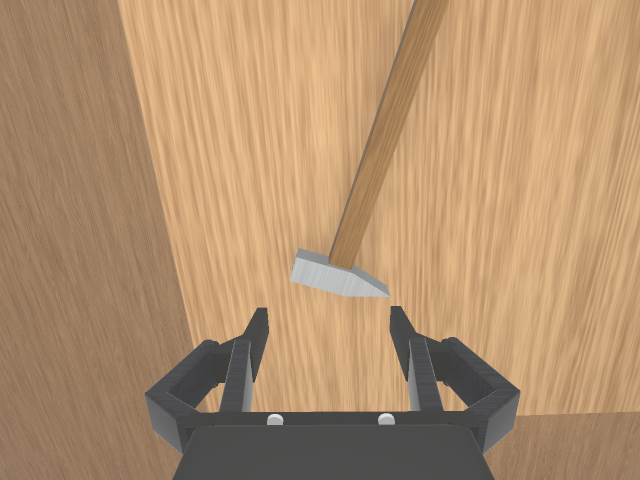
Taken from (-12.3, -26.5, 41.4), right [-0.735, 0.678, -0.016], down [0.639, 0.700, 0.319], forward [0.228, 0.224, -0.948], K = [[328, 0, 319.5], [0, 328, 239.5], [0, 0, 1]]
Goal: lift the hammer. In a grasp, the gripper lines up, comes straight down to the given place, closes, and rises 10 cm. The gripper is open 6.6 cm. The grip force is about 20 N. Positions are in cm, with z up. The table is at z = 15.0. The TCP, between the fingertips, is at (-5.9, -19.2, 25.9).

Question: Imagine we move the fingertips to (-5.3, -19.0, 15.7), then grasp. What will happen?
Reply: It's held firmly, and lifts cleanly.

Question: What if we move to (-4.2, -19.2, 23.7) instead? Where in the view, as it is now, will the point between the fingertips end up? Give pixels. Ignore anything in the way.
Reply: (308, 315)

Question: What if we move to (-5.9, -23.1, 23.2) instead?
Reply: (284, 252)
